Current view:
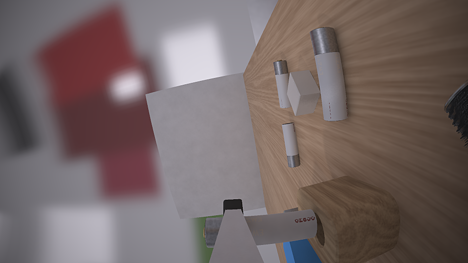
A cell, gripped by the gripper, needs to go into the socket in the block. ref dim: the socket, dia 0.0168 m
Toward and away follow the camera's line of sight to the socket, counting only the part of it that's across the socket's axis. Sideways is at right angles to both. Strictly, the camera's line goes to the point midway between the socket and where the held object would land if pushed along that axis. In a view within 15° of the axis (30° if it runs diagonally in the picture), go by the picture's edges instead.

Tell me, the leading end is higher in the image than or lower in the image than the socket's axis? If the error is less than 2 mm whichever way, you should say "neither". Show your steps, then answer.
Leading end at (312, 223), socket at (317, 230)
Gap along the axis ≈ 2.3 mm
Pushed straight in, it lands at (316, 222)
Its miss has a component of 8.4 px up in the image
Scale that way ≈ 1.97 px/mm
Offset = 8.4 / 1.97 = 4.3 mm
Answer: Higher

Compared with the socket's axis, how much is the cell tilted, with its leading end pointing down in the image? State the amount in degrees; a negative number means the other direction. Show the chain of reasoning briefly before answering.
Leading end at (312, 223)
50 mm back along its center line: (206, 232)
If it were straight, that would be at (209, 241)
The difference has a component of 8.9 px up in the image
At about 2.04 px/mm, that's 8.9 / 2.04 = 4.4 mm
Its tail end leans asin(4.4 / 50) = 5° that way, so its leading end points down in the image
Answer: 5

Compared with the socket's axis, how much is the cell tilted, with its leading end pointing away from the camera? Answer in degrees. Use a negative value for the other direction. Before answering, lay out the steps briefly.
Leading end at (312, 223)
50 mm back along its center line: (206, 232)
If it were straight, that would be at (209, 241)
The difference has a component of 3.1 px closer to the camera
At about 0.52 px/mm, that's 3.1 / 0.52 = 6.0 mm
Its tail end leans asin(6.0 / 50) = 7° that way, so its leading end points farther from the camera
Answer: 7
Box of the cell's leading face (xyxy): [306, 209, 317, 237]
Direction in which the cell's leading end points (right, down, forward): [1.00, -0.05, 0.02]
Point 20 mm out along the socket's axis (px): (278, 240)
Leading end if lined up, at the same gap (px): (313, 231)
